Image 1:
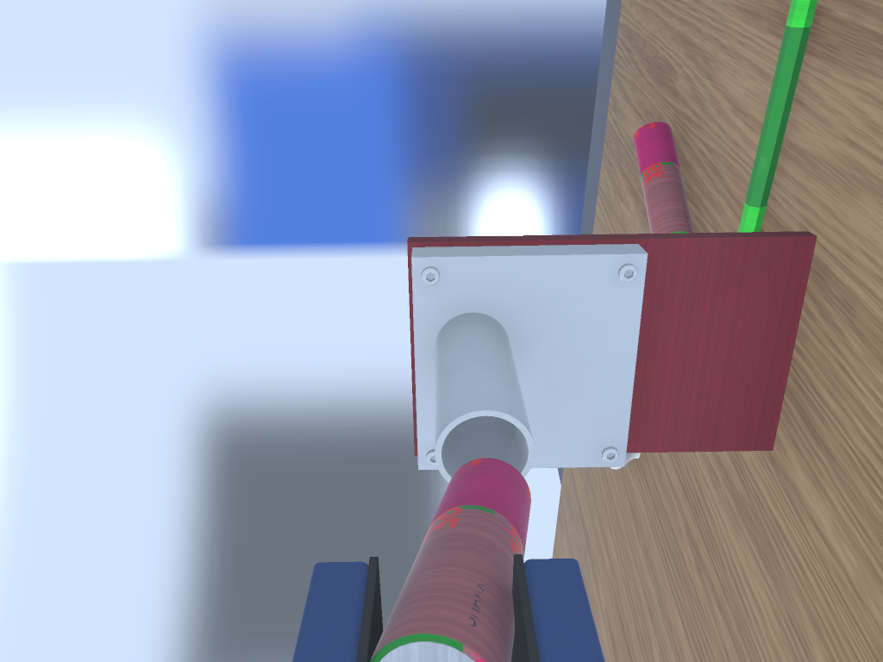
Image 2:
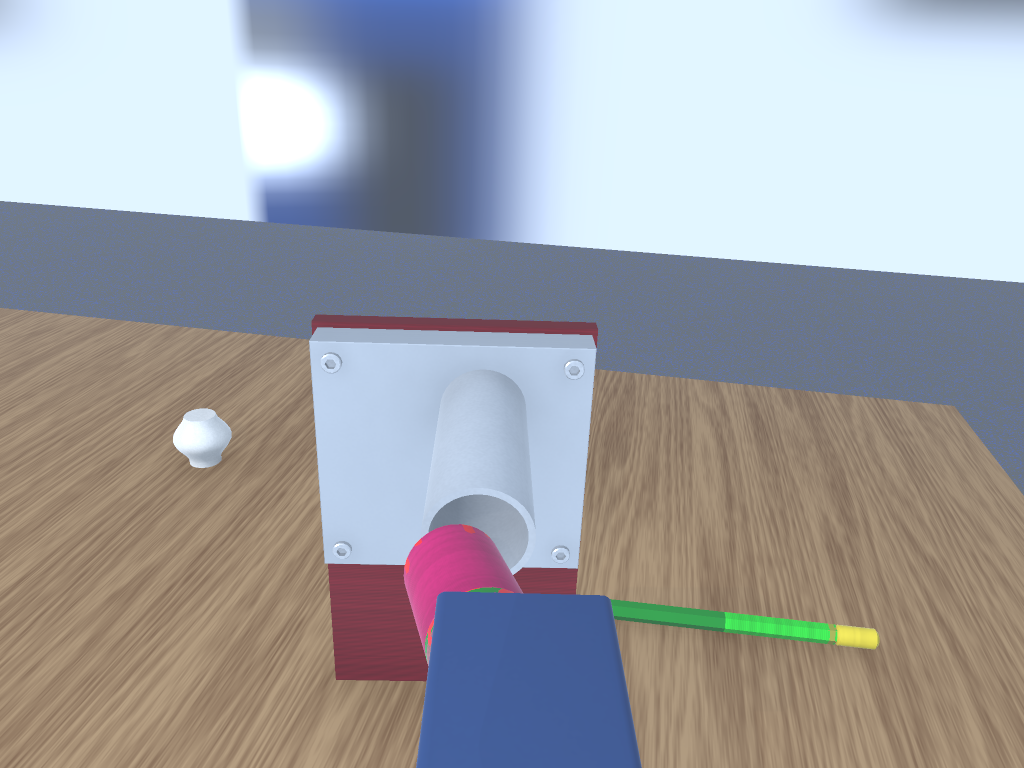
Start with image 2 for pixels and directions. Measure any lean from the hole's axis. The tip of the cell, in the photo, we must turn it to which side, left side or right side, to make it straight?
right
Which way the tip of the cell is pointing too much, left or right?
It points too much to the left.
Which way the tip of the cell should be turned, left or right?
It should be turned to the right.
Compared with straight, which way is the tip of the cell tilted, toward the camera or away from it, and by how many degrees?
Away from the camera, 11°
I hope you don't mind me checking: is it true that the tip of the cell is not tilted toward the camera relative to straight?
Yes
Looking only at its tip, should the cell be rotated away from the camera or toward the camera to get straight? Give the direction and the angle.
Toward the camera, 11°
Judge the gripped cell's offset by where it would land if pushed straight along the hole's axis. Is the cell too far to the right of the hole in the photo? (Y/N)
N
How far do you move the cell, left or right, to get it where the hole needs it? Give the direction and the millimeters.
4.6 mm right
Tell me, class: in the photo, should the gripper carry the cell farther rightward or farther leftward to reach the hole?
It should carry it farther rightward.
